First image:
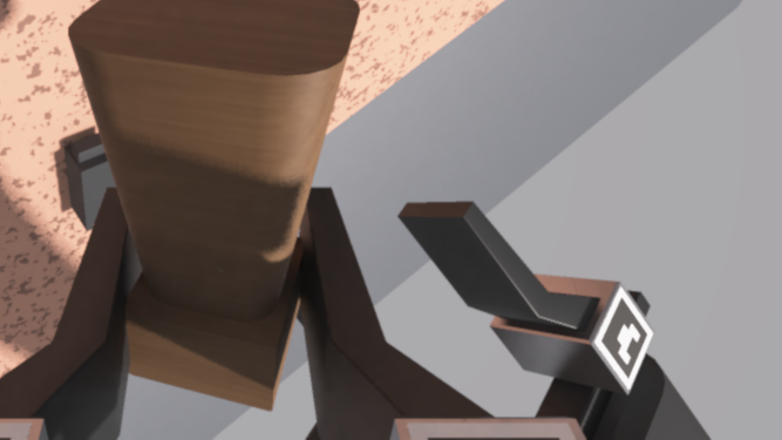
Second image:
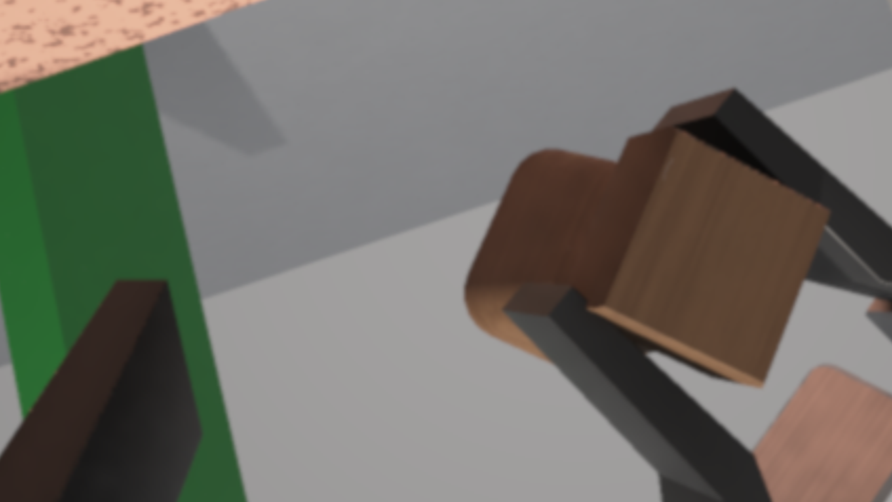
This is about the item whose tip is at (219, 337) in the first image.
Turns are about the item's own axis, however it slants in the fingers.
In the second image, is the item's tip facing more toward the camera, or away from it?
toward
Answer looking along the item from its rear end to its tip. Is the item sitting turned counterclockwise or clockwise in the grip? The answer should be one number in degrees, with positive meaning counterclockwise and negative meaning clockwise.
-17
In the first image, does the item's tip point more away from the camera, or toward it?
away
